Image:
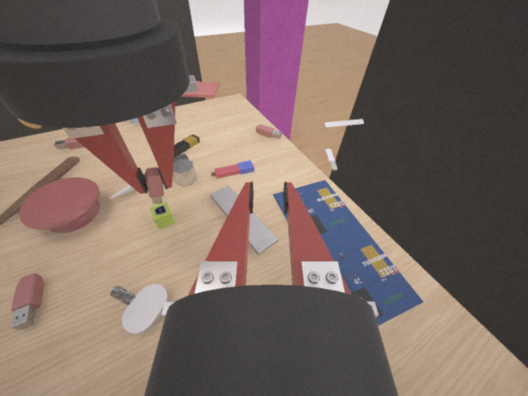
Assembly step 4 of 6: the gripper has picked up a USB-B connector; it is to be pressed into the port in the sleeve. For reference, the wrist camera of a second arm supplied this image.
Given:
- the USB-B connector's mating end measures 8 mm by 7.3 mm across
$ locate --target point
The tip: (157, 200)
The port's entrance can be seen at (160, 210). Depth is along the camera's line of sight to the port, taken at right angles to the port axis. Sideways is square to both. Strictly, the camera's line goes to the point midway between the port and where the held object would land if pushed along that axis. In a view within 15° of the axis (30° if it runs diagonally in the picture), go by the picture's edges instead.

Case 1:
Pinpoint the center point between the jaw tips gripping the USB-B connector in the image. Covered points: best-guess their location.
(156, 186)
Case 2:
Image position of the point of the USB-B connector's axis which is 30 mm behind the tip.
(153, 177)
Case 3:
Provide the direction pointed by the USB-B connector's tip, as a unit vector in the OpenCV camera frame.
[-0.28, 0.61, 0.74]
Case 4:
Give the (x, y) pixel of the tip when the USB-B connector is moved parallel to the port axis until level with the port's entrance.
(161, 209)
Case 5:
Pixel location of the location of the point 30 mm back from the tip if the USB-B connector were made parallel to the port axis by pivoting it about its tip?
(144, 175)
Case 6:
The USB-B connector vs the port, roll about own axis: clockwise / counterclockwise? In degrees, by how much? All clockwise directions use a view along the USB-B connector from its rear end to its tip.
Unclear from this view: somewhere between 30° clockwise and 6° counterclockwise. A closer look or another angle would help.
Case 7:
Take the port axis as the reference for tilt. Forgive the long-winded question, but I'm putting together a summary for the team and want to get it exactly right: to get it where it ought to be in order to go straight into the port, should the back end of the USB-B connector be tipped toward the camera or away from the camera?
Away
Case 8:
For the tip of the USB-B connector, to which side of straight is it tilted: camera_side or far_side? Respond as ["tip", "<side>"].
["tip", "far_side"]
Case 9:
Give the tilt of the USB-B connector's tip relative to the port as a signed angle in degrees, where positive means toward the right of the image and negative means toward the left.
-10°
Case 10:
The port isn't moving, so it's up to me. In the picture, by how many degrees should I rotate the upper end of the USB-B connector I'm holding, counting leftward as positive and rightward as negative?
10°
